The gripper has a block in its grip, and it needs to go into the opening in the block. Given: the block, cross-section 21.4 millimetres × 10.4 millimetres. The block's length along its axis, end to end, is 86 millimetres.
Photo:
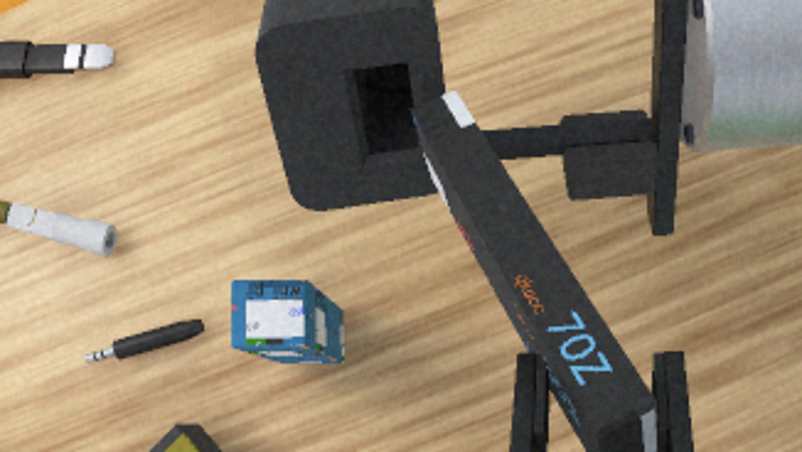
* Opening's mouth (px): [388, 115]
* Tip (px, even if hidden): [441, 133]
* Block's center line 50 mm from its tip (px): [537, 294]
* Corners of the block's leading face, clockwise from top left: [413, 108], [451, 92], [468, 157], [433, 172]
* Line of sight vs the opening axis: 34°
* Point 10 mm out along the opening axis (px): [389, 141]
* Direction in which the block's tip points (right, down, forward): [-0.47, -0.63, 0.62]
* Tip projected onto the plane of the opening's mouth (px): [440, 124]
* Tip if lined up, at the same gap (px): [388, 124]
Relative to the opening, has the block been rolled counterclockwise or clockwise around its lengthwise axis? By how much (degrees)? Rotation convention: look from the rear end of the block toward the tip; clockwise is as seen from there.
Counterclockwise, 7°
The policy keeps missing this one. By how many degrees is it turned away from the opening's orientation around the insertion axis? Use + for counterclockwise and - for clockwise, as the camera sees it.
7°
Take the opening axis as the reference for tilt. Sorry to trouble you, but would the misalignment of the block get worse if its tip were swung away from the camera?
No
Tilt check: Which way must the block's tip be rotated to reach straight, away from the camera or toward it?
The tip must be rotated 4° away from the camera.
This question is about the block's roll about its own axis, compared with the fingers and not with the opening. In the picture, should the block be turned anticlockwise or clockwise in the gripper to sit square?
clockwise
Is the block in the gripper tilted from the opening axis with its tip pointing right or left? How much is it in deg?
Left, 15°
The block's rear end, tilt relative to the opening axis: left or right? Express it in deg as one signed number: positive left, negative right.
-15
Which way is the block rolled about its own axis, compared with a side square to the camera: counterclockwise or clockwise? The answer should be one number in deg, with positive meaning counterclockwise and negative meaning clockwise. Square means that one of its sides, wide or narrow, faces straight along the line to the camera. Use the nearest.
-10
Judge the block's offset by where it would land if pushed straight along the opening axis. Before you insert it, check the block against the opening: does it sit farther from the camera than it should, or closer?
Farther
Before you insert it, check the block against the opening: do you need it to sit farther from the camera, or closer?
Closer
